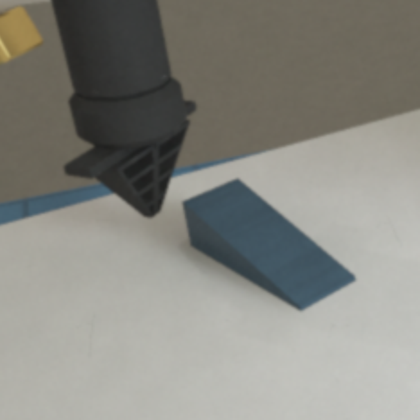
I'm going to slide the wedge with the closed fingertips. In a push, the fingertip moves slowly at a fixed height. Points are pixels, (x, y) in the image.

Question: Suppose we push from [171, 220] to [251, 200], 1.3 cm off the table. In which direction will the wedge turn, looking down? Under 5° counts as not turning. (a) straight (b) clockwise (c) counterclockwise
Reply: b
